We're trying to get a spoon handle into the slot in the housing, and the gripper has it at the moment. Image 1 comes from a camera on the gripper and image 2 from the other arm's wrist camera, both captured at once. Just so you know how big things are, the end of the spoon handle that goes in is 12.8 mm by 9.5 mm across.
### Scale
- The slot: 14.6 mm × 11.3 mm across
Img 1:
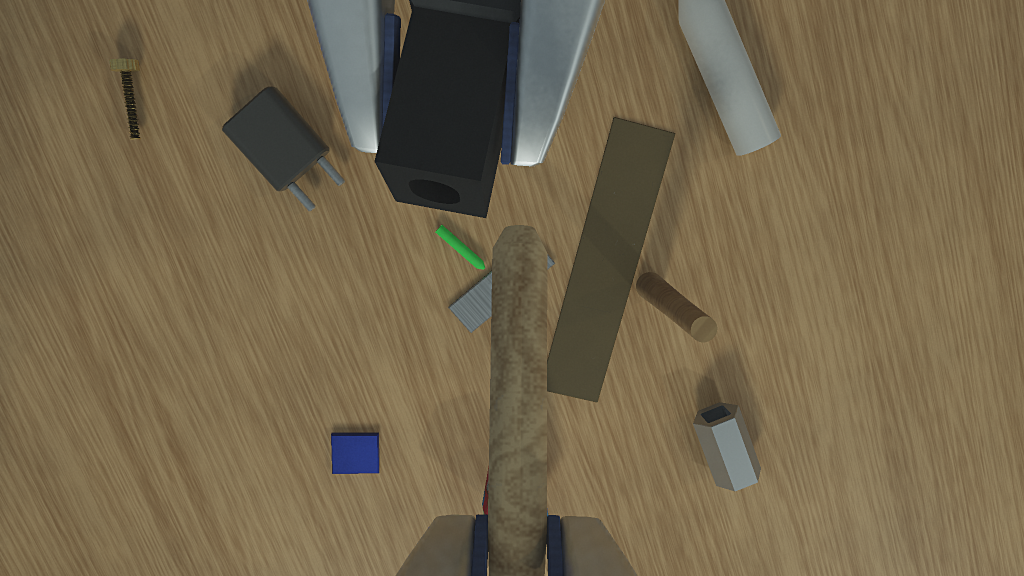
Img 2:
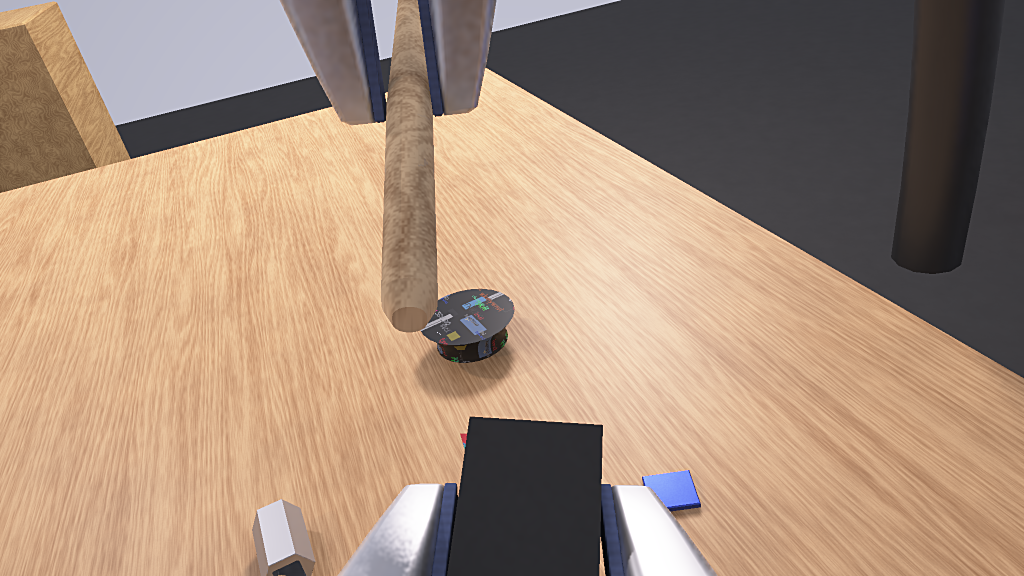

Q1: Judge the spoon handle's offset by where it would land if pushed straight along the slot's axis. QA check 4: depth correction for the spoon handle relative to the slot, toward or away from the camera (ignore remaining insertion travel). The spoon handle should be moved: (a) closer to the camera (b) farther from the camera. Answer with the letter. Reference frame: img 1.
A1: b

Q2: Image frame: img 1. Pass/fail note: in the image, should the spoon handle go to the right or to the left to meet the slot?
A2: To the left

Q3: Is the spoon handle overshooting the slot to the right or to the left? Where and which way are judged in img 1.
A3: right

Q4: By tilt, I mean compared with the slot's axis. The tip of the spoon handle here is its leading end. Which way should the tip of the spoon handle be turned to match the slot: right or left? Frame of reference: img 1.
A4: Right
